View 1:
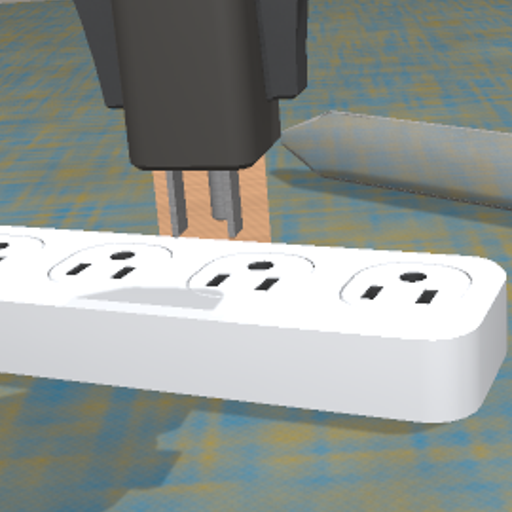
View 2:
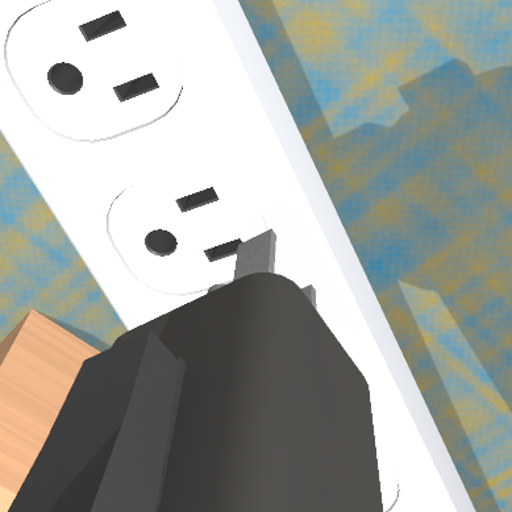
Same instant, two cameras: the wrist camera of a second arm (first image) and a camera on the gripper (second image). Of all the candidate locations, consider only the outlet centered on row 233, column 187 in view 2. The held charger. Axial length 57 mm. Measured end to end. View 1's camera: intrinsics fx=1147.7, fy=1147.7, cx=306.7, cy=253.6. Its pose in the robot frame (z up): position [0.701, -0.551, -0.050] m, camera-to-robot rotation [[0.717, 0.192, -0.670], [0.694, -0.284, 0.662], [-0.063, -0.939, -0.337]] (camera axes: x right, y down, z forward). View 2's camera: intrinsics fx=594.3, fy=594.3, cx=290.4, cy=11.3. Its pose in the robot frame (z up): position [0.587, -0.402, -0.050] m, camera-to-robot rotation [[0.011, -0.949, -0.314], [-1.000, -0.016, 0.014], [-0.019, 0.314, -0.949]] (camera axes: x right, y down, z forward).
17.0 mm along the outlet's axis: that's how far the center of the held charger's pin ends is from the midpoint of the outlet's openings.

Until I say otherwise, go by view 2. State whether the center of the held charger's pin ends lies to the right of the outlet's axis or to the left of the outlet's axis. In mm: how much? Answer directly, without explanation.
12.8 mm right
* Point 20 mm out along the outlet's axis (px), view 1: (244, 194)
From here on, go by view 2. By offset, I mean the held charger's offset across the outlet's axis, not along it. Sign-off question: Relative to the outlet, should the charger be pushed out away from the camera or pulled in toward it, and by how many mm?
Out away from the camera, 7.5 mm
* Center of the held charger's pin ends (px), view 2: (251, 278)
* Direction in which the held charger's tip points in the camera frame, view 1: [0.06, 0.94, 0.34]
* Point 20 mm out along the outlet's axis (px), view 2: (165, 315)
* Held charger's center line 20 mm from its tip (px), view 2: (239, 389)
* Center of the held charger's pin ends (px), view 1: (215, 226)
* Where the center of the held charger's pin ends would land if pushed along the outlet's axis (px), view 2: (258, 213)
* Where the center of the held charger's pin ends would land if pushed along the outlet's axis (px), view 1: (221, 296)
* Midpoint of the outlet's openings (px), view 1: (251, 274)
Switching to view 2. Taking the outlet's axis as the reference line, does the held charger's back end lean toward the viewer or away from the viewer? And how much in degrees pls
0°
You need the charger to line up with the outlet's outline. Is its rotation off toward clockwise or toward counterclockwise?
It's off toward counterclockwise.
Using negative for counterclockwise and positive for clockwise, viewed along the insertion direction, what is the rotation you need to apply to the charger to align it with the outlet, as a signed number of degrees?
+8°
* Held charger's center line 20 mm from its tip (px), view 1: (206, 138)
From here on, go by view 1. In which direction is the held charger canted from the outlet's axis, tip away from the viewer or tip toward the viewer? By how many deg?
0°
